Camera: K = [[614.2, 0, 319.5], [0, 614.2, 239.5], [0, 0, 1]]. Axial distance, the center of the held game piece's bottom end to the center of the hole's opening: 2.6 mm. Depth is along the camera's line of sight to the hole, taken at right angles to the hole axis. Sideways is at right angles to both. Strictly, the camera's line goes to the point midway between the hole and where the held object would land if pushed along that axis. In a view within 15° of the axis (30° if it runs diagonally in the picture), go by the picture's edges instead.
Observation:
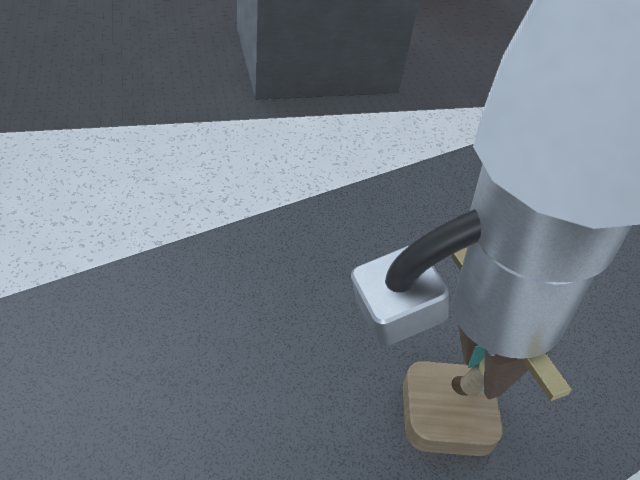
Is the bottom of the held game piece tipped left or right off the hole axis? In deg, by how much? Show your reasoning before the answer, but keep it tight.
Bottom at [470, 385]
20 mm back along its center line: [483, 374]
If it were straight, that would be at [479, 368]
The difference has a component of 5.5 px right
At about 1.76 px/mm, that's 5.5 / 1.76 = 3.1 mm
Its top leans asin(3.1 / 20) = 9° that way, so its bottom points left
So: 9° left

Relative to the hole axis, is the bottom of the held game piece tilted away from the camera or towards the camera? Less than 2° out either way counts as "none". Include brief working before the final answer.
Bottom at [470, 385]
20 mm back along its center line: [483, 374]
If it were straight, that would be at [479, 368]
The difference has a component of 3.0 px towards the camera
At about 1.34 px/mm, that's 3.0 / 1.34 = 2.2 mm
Its top leans asin(2.2 / 20) = 6° that way, so its bottom points away from the camera
So: away
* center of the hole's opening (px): [462, 385]
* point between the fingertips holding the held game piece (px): [481, 377]
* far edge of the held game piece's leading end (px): [474, 377]
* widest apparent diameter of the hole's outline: 23 px
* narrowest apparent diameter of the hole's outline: 18 px
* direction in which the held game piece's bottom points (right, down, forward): [-0.17, 0.54, 0.83]
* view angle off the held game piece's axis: 30°
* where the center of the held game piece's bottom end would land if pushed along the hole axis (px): [469, 387]
